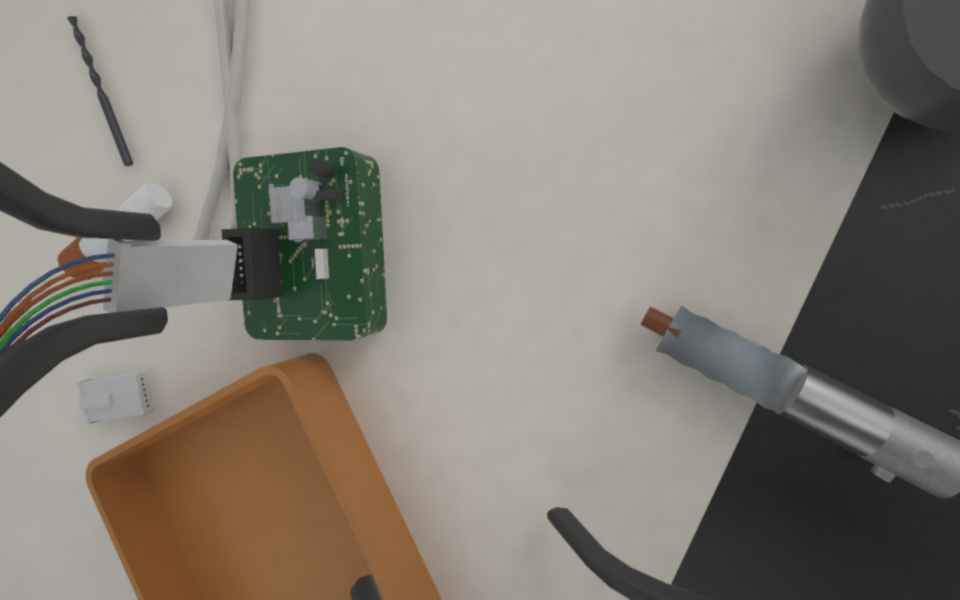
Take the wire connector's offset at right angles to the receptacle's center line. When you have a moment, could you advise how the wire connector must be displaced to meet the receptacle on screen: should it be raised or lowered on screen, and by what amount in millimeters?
Raised, 1 mm
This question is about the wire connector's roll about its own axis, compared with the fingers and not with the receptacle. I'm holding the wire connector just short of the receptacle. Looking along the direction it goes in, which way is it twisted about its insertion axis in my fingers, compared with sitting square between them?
Clockwise
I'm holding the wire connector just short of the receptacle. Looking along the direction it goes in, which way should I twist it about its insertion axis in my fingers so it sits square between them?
Counterclockwise
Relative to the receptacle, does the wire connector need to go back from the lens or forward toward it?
Back from the lens, 4 mm.
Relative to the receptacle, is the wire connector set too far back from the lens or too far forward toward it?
Too far forward toward the lens, 4 mm.
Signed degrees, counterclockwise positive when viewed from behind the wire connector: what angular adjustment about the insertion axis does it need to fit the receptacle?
+19
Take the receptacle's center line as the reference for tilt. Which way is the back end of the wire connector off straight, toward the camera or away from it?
Away from the camera, by 12°.
